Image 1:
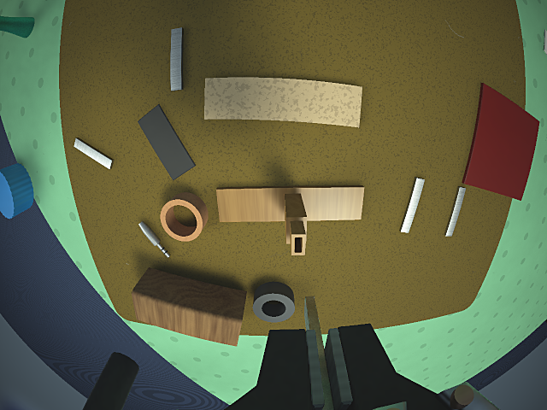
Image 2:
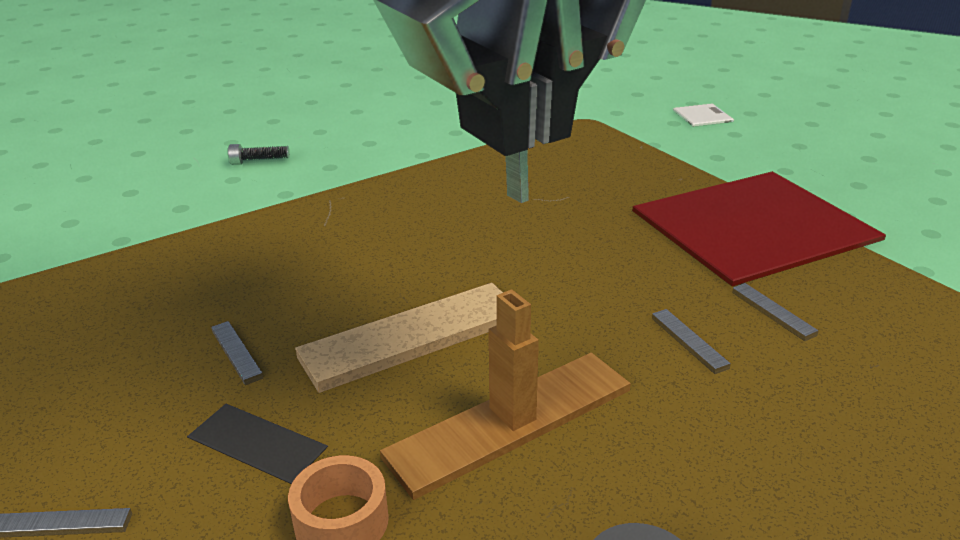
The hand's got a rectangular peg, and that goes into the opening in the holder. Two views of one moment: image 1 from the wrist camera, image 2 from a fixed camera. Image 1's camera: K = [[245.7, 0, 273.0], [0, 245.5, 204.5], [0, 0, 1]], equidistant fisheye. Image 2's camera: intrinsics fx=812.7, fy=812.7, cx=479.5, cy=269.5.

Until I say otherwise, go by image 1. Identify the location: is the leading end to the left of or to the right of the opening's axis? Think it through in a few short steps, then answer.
Leading end at [309, 305], opening at [298, 245]
Gap along the axis ≈ 38.2 mm
Pushed straight in, it lands at [300, 246]
Its miss has a component of 1.8 px to the right
Scale that way ≈ 2.2 px/mm
Offset = 1.8 / 2.2 = 0.8 mm
Answer: right
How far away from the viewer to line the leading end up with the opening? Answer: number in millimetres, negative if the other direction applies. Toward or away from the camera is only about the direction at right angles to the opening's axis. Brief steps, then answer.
Image 1: leading end at [309, 305], opening at [298, 245]
Image 2: leading end at [517, 197], opening at [513, 299]
Let g be the gap along the axis, d the offset away from image 1's camera, and s the offset to the right in image 1
s ≈ 0.8 mm
In image 1 it looks 20.2 mm out along the axis: 0.51 g + 0.86 d - 0.01 s = 20.2
In image 2 it looks 31.5 mm out along the axis: 0.82 g - 0.4 d + 0.4 s = 31.5
Solving: g = 38.4 mm, d = 0.7 mm
Answer: -0.7
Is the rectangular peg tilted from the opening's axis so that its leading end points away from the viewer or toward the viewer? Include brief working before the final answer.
If it were straight, the rectangular peg would be seen about 45° from end-on
It's seen about 41° from end-on
Its rear end leans 45 - 41 = 4° toward the viewer, so its leading end points away from the viewer
Answer: away
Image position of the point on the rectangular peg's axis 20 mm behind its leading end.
[316, 352]
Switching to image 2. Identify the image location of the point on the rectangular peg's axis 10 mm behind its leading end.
[516, 167]
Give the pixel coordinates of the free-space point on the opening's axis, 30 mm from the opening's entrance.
[514, 221]
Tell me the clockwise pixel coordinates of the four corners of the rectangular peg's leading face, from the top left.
[506, 195], [514, 192], [529, 200], [521, 203]
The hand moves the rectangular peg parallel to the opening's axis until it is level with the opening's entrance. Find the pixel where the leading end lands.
[516, 299]
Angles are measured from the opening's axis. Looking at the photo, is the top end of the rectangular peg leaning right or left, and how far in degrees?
Left, 2°
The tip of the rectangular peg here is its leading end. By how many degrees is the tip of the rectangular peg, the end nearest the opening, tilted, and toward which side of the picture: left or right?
2° to the right
